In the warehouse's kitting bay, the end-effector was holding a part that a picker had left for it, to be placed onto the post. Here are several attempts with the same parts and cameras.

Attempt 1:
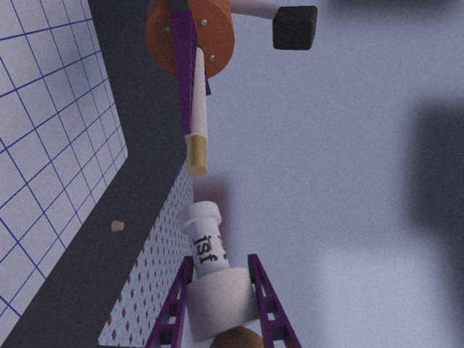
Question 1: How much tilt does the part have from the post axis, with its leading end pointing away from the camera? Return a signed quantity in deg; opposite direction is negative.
2
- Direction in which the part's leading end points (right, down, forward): [-0.30, -0.79, 0.53]

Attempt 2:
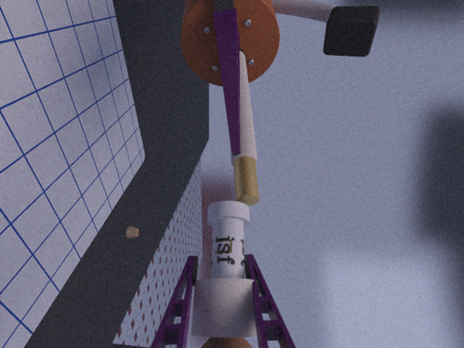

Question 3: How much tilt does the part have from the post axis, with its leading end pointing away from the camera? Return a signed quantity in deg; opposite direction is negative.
-5
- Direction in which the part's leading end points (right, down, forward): [0.01, -0.88, 0.48]

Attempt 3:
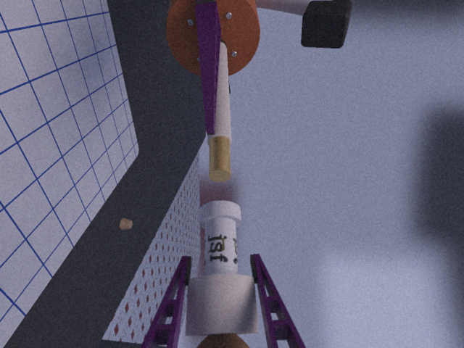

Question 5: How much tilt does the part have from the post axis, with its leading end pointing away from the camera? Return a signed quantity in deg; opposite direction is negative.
0
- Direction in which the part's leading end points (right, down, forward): [-0.03, -0.84, 0.55]

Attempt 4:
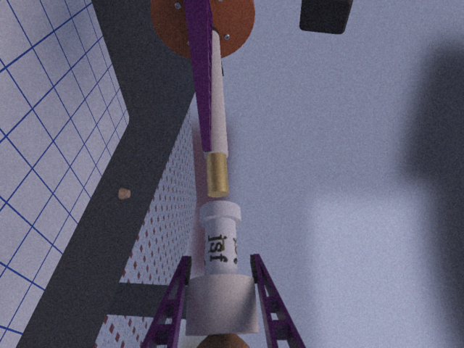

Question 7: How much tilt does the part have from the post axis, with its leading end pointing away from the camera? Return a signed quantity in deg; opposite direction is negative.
12
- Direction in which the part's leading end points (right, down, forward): [-0.03, -0.84, 0.55]
